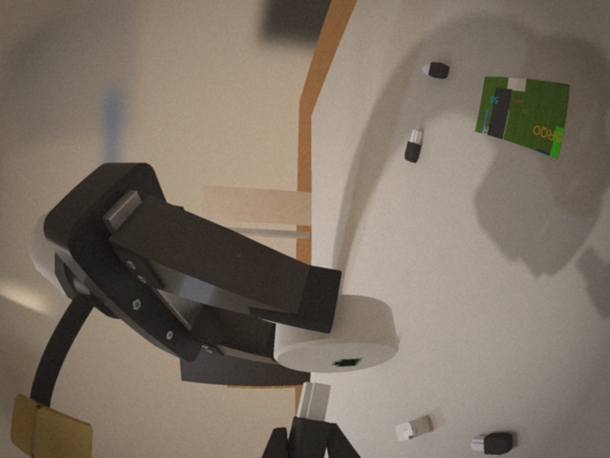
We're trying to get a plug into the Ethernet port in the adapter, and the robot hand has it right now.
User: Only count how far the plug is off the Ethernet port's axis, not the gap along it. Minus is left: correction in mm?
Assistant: 12.6 mm
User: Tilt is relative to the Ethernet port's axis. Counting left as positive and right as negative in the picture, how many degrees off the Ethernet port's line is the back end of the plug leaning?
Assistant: 10.5°
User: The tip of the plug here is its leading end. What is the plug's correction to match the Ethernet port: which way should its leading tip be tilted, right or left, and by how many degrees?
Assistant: Left, 10.5 degrees
